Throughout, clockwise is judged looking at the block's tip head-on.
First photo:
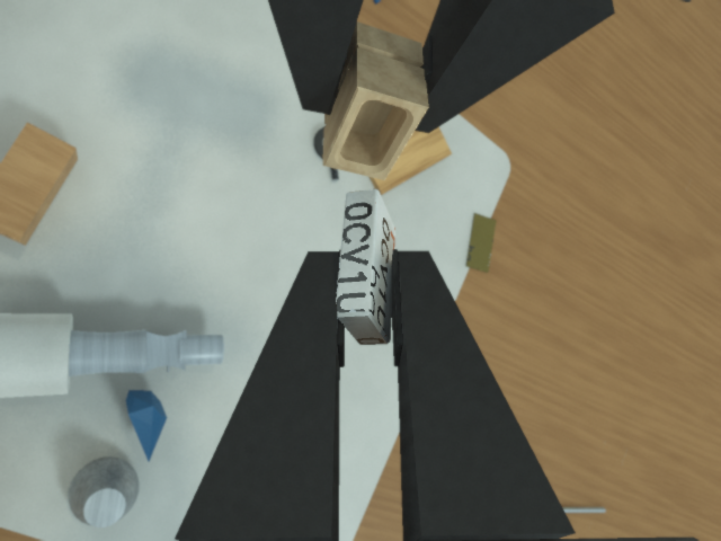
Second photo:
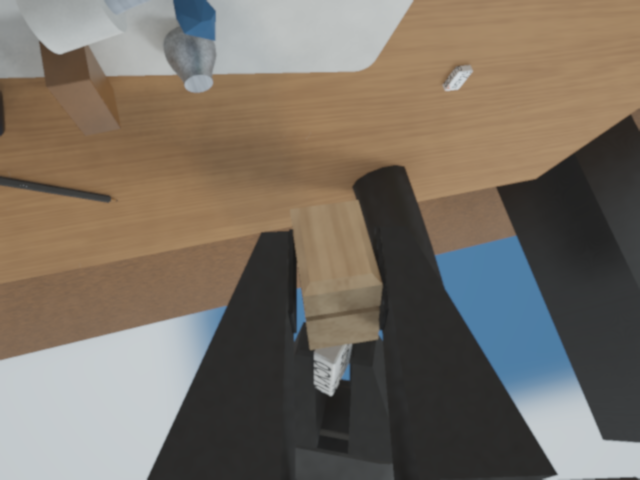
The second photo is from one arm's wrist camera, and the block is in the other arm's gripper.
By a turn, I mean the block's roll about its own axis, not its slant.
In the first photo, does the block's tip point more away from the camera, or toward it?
Away
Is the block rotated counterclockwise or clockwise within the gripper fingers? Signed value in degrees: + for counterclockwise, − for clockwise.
-17
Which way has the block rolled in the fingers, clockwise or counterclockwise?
Clockwise
